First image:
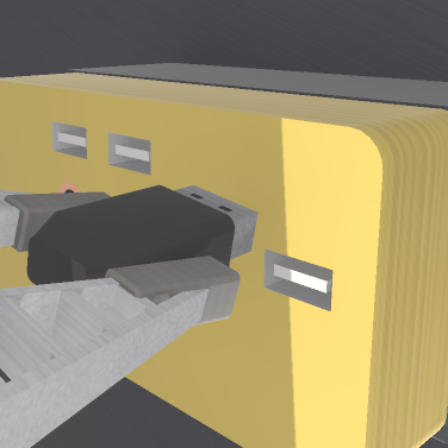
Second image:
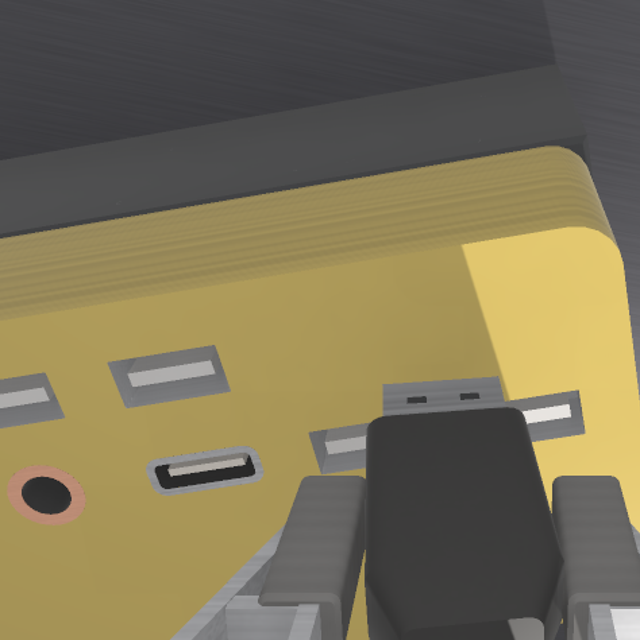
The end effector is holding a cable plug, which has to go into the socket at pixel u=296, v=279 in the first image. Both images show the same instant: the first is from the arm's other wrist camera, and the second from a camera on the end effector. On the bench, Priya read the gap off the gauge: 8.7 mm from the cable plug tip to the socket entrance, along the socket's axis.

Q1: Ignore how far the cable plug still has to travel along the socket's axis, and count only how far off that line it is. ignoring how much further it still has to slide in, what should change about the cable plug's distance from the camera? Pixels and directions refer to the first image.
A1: make it closer
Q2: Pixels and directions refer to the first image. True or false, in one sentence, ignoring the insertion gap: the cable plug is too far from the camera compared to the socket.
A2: True, it is too far from the camera.
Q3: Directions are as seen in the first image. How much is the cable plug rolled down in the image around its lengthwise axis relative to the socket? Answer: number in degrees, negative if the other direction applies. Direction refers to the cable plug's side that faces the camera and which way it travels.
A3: 9.6
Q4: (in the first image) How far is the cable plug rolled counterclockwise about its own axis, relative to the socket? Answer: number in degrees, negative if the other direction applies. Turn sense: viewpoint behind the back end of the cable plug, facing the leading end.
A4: -9.6
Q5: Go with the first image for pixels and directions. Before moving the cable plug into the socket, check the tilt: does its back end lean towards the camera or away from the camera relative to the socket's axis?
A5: Towards
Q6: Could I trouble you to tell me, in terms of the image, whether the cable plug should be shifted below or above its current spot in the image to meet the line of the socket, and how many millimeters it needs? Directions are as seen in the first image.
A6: Below, 14.9 mm
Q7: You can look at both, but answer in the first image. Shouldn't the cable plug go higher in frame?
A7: No
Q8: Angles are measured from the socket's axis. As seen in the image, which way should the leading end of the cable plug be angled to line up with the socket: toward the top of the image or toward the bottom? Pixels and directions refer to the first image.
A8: bottom
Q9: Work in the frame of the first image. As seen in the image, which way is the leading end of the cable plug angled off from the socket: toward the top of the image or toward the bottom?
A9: top
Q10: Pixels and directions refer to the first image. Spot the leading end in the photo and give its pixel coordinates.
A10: (222, 216)
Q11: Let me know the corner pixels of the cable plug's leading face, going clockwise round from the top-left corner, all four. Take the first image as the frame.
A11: (194, 184), (259, 212), (252, 250), (188, 221)
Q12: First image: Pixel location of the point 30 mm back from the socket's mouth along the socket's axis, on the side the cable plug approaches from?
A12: (176, 329)
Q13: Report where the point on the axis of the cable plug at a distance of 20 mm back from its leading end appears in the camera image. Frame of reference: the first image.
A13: (145, 243)
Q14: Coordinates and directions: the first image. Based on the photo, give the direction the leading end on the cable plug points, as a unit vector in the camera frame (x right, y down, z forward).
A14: [0.67, -0.15, 0.73]
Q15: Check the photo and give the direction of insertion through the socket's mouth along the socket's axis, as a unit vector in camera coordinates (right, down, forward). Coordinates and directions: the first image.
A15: [0.74, -0.15, 0.66]
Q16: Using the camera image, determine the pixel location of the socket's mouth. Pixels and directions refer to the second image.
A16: (529, 420)
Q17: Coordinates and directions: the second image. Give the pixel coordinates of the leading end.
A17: (441, 403)
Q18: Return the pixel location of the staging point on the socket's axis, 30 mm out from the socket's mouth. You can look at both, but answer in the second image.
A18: (550, 587)
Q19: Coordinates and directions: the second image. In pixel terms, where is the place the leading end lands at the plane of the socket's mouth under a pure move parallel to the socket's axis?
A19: (442, 366)
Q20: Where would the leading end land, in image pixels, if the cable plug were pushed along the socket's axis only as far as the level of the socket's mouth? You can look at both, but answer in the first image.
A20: (253, 207)
